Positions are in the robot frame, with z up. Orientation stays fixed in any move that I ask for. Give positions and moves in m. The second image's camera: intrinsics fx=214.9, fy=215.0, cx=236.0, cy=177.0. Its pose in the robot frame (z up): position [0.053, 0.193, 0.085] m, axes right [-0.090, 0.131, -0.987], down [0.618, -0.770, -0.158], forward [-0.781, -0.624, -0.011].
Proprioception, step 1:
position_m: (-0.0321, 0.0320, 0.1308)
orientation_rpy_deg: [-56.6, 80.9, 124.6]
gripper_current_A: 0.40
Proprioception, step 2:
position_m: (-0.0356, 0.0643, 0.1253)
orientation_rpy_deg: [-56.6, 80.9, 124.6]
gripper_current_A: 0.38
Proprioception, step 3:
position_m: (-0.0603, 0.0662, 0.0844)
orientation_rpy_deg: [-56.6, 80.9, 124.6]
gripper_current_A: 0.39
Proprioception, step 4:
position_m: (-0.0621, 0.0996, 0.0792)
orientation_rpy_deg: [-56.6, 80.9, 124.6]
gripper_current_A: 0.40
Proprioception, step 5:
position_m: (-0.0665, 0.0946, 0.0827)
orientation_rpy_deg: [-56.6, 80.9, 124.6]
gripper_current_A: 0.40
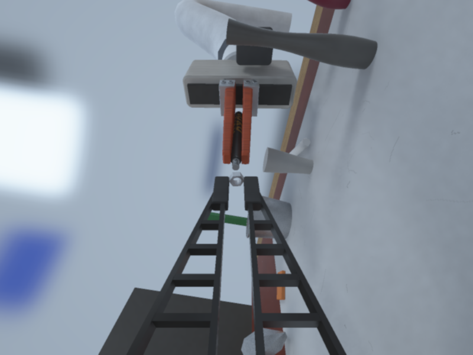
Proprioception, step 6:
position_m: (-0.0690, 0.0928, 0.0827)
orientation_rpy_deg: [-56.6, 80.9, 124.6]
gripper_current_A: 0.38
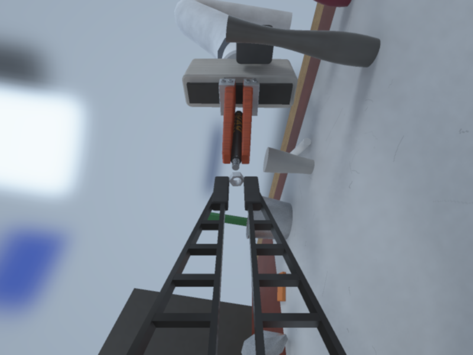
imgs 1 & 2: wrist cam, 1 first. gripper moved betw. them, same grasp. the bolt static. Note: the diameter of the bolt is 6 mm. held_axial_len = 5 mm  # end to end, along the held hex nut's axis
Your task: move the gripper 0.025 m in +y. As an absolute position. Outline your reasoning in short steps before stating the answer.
Now at (-0.0690, 0.0928, 0.0827)
Move by (0.0000, 0.0250, 0.0000)
x: -0.0690 + 0.0000 = -0.0690
y: 0.0928 + 0.0250 = 0.1178
z: 0.0827 + 0.0000 = 0.0827
=> (-0.0690, 0.1178, 0.0827)

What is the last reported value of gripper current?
0.38 A

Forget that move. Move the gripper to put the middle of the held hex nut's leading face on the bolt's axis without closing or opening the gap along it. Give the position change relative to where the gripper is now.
(0.0001, 0.0019, 0.0009)
